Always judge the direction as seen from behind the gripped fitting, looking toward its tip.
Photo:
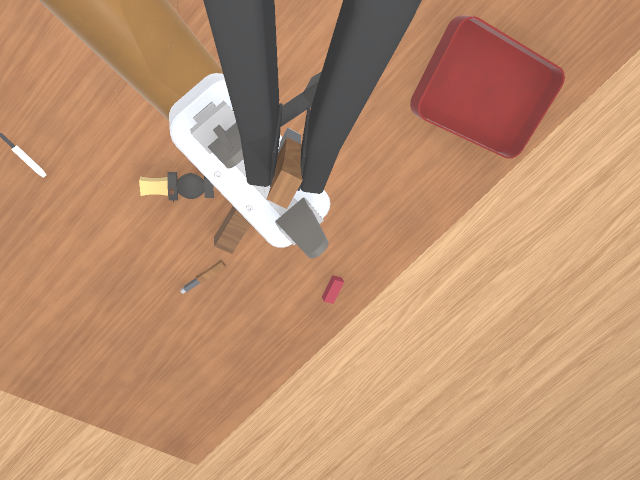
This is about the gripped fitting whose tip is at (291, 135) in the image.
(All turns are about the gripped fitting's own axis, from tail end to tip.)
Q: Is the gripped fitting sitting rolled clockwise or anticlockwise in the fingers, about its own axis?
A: clockwise
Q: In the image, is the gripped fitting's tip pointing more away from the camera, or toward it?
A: away
